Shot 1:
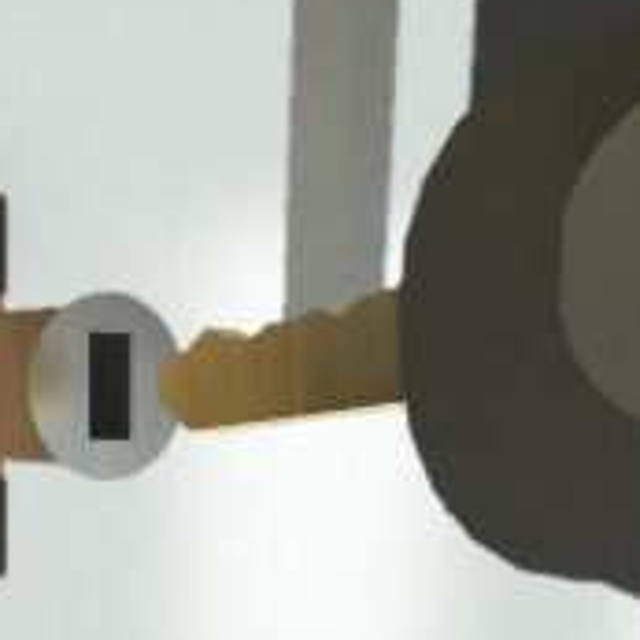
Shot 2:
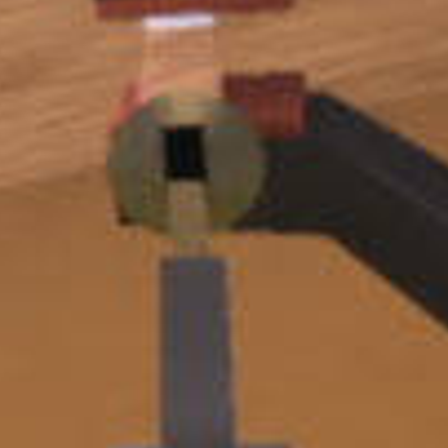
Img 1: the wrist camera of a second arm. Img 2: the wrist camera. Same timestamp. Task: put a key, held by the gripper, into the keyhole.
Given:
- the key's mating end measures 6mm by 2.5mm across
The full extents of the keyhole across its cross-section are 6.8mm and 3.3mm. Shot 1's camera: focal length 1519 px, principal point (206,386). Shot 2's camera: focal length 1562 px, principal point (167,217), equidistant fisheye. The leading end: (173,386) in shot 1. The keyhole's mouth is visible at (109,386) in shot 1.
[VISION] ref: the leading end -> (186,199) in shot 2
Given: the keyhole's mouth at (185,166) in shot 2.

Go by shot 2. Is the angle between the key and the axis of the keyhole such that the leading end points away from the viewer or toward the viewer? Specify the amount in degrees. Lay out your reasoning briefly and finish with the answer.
If it were straight, the key would be seen about 22° from end-on
It's seen about 28° from end-on
Its tail end leans 28 - 22 = 6° away from the viewer, so its leading end points toward the viewer
So: toward, 6°

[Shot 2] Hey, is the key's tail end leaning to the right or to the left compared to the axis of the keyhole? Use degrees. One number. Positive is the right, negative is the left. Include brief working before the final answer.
Leading end at (186,199)
20 mm back along its center line: (192,353)
If it were straight, that would be at (188,323)
The difference has a component of 3.9 px to the right
At about 16.49 px/mm, that's 3.9 / 16.49 = 0.2 mm
Its tail end leans asin(0.2 / 20) = 1° that way, so its leading end points to the left
So: 1
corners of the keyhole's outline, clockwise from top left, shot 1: (88,331), (130,332), (130,439), (88,440)
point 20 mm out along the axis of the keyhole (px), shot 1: (323,386)
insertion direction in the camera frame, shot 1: [-0.62, 0.00, 0.79]
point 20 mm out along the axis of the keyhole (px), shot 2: (186,276)
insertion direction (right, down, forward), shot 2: [0.01, -0.38, 0.92]
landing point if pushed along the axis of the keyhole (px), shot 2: (186,166)
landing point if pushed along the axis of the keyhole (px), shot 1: (108,386)
